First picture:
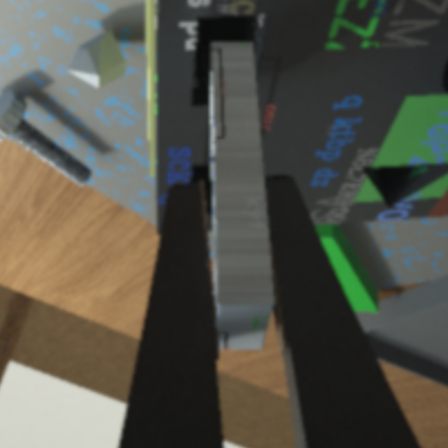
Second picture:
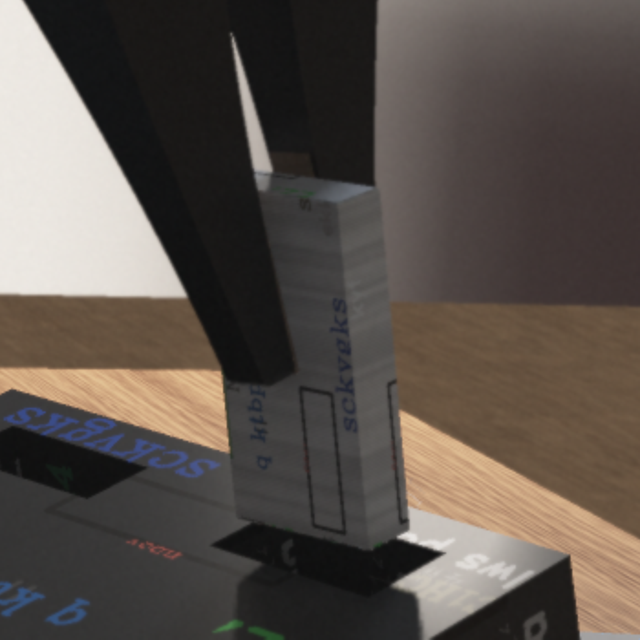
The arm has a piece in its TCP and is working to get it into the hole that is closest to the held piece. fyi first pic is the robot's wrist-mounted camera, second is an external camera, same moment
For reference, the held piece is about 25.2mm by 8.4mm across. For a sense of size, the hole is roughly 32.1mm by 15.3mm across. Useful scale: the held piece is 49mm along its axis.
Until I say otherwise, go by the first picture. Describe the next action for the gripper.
Swing the piece's tail end 5 degrees right, pivoting on its leading end. Roll it 3 degrees clockwise, as seen from its tail end. Then guide it straight in.
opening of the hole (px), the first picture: [227, 64]
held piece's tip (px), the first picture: [230, 77]
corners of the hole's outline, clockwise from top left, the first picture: [197, 16], [271, 14], [253, 103], [190, 106]
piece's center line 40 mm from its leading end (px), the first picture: [239, 269]
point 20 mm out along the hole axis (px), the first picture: [239, 144]
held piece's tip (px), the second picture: [322, 525]
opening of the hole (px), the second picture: [326, 549]
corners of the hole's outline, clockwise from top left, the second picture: [208, 545], [286, 503], [446, 553], [368, 597]
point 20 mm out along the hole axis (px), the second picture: [307, 417]
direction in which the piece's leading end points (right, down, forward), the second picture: [0.07, 0.97, 0.24]
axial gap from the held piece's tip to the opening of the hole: 3.7 mm
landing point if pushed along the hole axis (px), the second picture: [325, 549]
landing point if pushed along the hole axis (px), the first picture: [228, 64]
